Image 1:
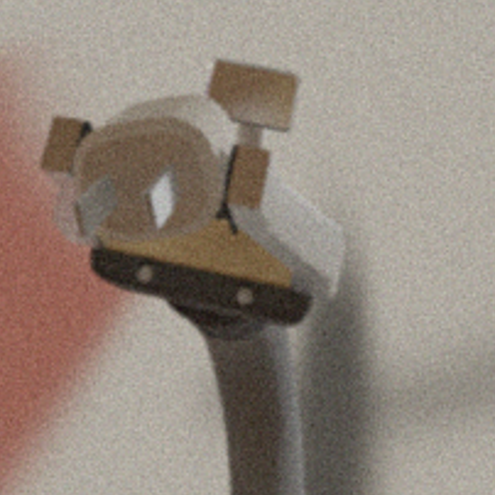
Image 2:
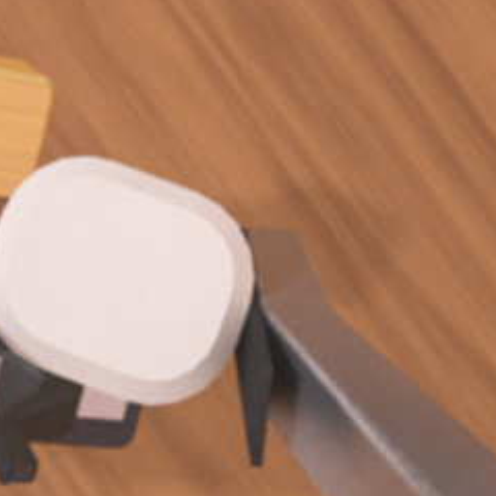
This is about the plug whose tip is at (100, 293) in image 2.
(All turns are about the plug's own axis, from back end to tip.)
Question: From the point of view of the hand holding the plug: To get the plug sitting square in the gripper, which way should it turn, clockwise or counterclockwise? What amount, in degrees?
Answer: 18 degrees counterclockwise

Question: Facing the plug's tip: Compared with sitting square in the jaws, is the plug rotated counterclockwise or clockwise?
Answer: counterclockwise
